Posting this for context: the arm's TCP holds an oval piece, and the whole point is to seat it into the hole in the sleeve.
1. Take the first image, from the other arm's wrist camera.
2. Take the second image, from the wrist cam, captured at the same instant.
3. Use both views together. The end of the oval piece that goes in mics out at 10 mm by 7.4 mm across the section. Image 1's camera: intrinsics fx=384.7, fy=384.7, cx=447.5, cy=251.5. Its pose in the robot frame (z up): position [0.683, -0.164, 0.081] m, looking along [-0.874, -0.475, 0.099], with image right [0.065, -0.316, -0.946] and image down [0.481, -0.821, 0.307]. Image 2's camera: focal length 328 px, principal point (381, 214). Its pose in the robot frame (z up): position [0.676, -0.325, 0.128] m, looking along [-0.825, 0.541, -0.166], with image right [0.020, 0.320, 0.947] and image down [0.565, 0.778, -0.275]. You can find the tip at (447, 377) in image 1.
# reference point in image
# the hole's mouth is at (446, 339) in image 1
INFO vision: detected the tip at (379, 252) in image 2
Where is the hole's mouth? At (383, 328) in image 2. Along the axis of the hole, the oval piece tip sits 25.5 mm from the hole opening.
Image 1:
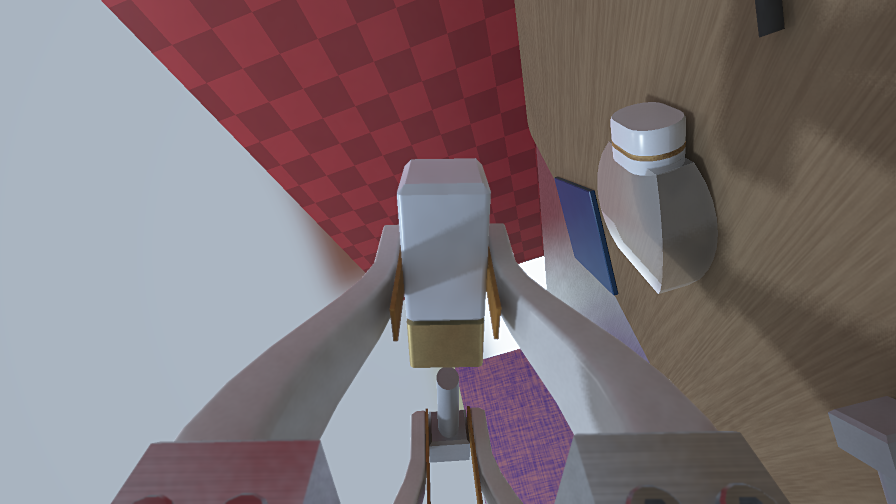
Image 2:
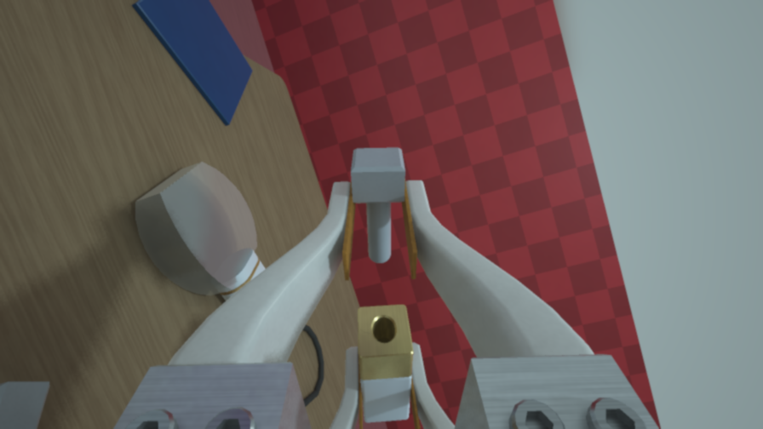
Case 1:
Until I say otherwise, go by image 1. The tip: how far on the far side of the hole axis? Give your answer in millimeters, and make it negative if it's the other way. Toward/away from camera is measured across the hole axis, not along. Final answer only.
10.6
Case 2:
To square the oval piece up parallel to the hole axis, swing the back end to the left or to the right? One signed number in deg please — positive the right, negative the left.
0
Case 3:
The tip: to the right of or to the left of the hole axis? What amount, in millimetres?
Right, 0.4 mm
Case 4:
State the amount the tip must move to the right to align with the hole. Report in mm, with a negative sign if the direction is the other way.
-0.4
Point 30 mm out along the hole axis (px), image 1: (447, 414)
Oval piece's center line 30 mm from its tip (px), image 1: (448, 437)
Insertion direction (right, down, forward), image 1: [-0.01, -0.88, -0.48]
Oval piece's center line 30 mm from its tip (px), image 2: (378, 171)
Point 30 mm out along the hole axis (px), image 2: (383, 265)
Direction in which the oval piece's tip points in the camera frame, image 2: [0.01, 0.82, 0.57]
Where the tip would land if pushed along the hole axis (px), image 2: (380, 304)
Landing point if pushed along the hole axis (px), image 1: (446, 315)
